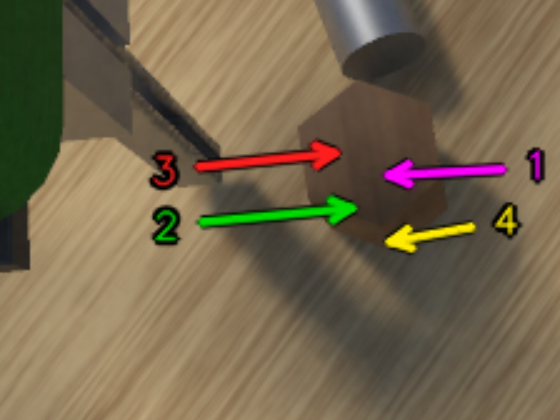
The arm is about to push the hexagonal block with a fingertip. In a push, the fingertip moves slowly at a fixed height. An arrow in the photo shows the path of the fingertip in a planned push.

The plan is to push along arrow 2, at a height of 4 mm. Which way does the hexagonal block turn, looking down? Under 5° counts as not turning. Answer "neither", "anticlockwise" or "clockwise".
anticlockwise
